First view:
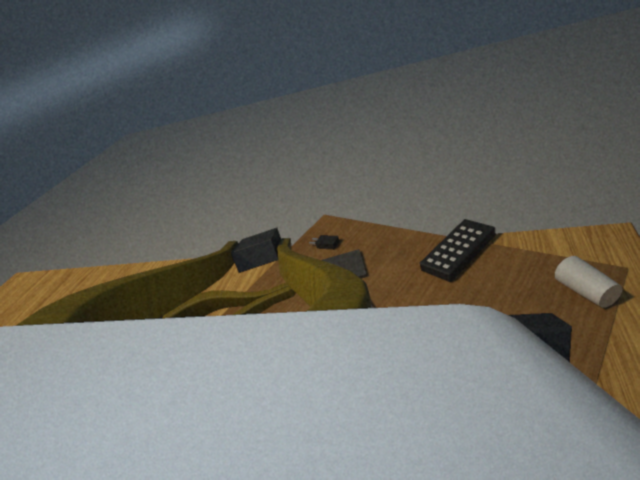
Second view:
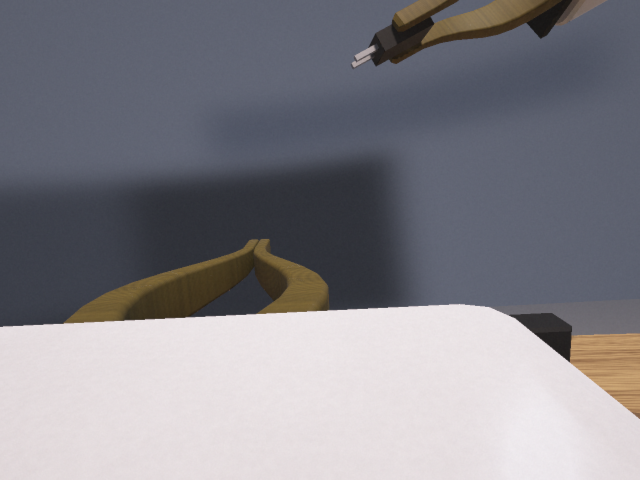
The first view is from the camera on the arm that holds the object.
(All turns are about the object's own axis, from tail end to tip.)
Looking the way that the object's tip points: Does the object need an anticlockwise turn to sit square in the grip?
No
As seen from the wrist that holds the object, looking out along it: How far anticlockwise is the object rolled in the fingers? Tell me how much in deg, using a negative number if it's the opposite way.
16
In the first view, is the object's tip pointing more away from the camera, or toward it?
Away
